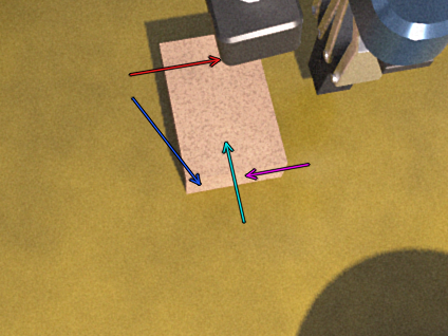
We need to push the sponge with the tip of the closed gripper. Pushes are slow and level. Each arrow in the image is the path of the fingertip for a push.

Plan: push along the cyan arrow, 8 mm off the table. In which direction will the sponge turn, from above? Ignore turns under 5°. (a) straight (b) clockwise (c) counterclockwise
a
